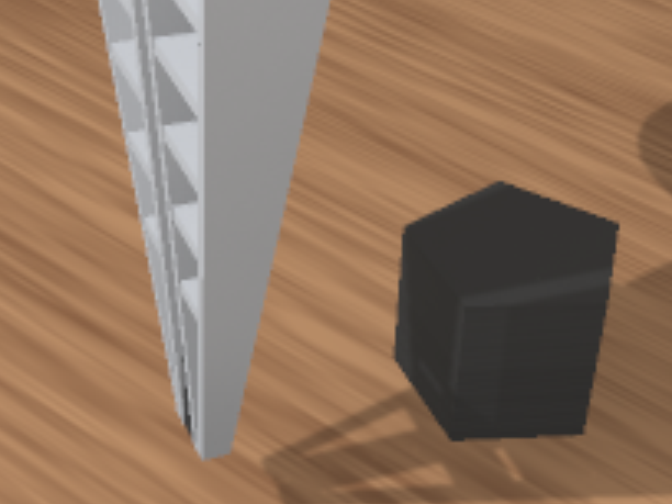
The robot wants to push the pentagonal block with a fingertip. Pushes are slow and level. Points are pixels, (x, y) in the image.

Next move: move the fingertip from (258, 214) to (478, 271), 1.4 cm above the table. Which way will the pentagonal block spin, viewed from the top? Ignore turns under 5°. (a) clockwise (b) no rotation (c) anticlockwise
a
